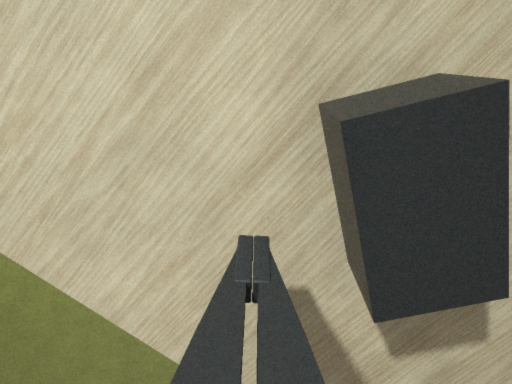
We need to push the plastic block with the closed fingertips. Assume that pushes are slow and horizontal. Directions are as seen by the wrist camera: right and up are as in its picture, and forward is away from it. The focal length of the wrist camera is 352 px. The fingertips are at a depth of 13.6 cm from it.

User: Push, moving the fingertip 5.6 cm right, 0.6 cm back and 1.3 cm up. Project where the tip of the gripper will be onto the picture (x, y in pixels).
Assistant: (404, 212)

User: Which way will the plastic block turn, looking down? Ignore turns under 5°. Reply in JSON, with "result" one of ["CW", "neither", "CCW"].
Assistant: {"result": "neither"}

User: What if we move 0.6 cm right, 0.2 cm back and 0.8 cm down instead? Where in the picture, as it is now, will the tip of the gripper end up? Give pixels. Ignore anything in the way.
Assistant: (267, 266)
